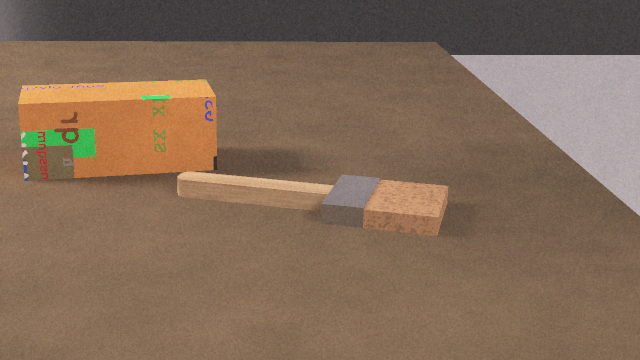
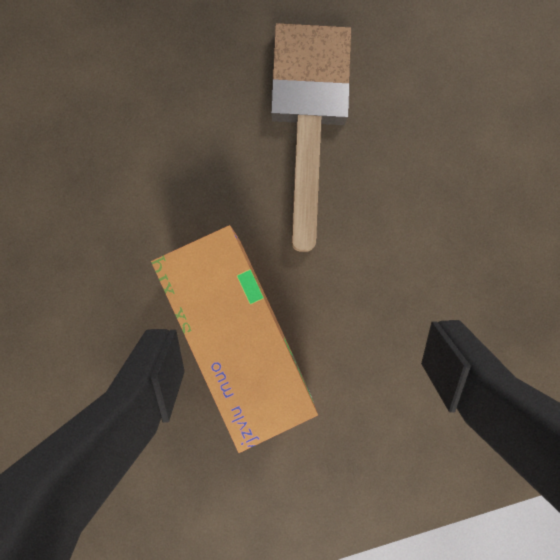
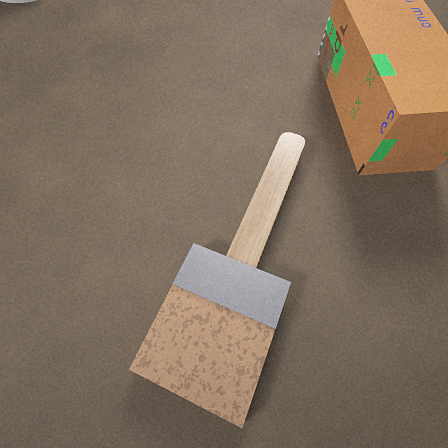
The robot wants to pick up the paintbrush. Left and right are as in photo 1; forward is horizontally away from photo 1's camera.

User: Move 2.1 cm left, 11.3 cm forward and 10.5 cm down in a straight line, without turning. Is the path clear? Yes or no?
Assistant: No
